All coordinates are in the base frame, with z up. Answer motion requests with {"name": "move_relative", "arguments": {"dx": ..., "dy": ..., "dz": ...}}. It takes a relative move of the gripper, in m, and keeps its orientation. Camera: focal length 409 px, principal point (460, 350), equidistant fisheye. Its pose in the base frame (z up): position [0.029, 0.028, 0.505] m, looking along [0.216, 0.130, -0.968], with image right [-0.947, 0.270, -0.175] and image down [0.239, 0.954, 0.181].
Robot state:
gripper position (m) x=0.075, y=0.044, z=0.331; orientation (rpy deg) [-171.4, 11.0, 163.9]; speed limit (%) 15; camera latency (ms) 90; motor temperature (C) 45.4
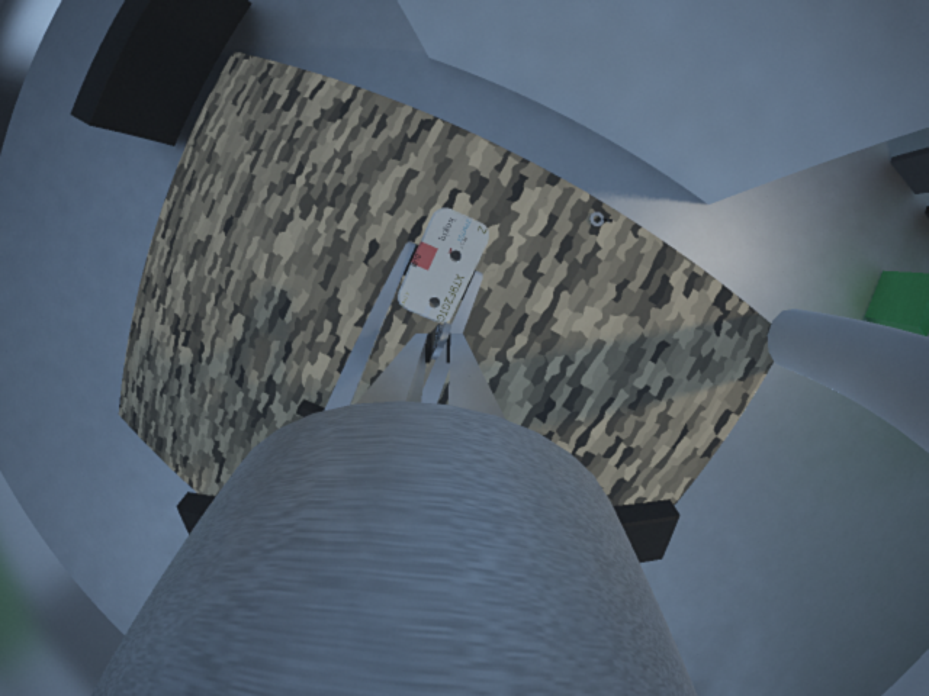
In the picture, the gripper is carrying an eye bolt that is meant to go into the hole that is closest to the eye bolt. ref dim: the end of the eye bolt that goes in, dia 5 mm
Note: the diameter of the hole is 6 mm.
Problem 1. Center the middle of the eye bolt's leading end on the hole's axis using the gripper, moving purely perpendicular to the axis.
{"name": "move_relative", "arguments": {"dx": 0.002, "dy": -0.008, "dz": 0.002}}

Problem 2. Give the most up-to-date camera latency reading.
90 ms

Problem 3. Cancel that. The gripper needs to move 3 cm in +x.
{"name": "move_relative", "arguments": {"dx": 0.030, "dy": 0.000, "dz": 0.000}}
